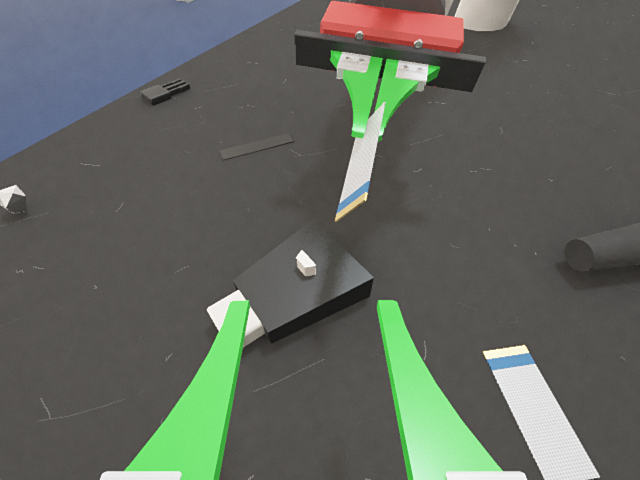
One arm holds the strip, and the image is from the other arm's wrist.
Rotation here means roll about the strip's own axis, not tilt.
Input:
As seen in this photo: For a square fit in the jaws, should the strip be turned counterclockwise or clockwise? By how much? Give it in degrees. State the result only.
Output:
27.6 deg counterclockwise
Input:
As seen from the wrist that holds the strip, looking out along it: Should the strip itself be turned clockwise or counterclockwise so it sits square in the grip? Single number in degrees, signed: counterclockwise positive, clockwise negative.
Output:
-27.6
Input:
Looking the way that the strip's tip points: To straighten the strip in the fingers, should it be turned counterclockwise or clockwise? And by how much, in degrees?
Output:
27.6 deg clockwise
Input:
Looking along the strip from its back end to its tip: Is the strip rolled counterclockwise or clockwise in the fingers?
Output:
Counterclockwise
